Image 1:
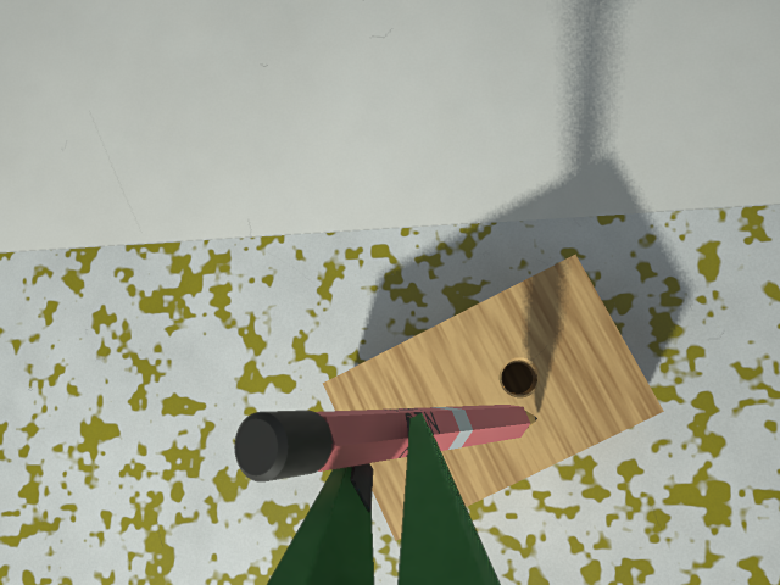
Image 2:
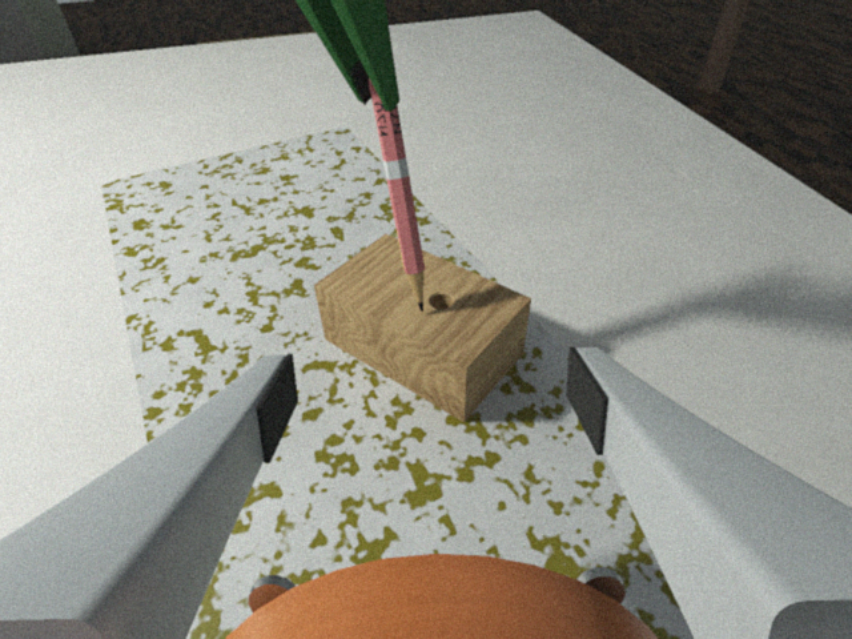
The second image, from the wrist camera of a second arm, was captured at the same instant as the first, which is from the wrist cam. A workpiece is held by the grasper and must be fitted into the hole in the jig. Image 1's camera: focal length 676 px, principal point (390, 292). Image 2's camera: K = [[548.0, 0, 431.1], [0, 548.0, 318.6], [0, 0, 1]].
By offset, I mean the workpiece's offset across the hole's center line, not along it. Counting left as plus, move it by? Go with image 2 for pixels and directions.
-9 mm
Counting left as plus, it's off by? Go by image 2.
9 mm
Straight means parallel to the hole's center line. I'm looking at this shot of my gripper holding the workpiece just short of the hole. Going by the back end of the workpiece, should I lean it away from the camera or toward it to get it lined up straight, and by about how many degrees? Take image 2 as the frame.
Toward the camera, 18.6°
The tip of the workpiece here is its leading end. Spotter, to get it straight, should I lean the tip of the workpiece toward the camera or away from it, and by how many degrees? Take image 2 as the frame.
Away from the camera, 18.6°
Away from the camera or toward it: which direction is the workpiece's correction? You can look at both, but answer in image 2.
Away from the camera.
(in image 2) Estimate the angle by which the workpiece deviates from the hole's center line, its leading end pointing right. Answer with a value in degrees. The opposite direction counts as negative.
7.7
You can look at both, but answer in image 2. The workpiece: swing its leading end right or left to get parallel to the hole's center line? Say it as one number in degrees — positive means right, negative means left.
-7.7
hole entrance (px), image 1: (519, 377)
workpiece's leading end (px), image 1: (535, 418)
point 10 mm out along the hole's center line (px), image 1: (520, 377)
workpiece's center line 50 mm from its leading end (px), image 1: (473, 424)
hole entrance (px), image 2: (441, 300)
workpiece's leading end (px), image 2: (421, 311)
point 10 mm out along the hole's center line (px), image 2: (441, 284)
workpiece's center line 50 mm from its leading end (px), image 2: (403, 205)
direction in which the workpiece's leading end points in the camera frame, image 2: [0.15, 0.90, 0.42]
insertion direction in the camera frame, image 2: [0.02, 0.72, 0.69]
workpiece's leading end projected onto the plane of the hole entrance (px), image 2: (422, 314)
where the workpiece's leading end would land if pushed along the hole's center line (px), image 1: (535, 418)
